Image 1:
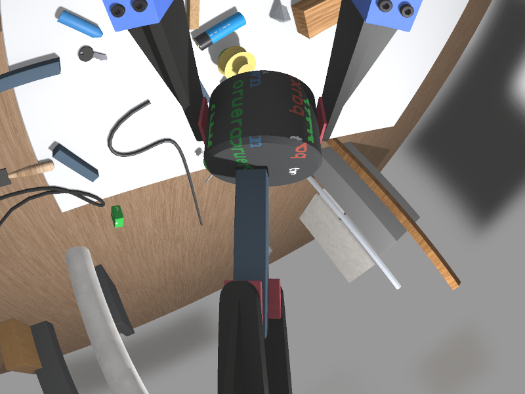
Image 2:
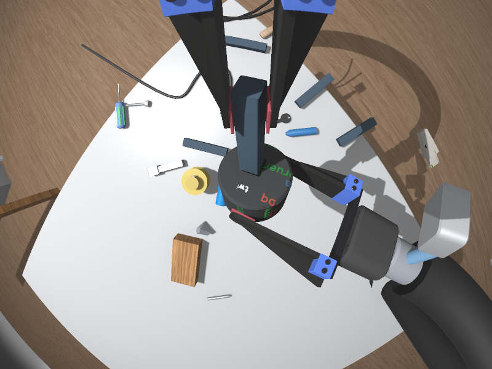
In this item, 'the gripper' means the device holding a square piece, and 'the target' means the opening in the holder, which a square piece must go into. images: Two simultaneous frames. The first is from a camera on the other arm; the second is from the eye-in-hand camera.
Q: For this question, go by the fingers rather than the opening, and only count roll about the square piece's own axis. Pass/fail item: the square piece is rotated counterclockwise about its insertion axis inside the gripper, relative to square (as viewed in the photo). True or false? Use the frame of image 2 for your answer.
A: False
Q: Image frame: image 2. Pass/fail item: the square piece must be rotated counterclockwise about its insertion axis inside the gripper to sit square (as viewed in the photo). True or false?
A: True
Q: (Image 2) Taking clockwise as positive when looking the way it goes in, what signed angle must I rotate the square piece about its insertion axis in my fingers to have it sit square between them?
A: -20.5°
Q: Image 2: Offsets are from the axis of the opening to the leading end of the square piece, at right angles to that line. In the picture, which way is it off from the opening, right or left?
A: left
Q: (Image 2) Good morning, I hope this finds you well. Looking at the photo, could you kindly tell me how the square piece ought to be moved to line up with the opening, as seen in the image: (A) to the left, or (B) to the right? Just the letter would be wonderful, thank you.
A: B
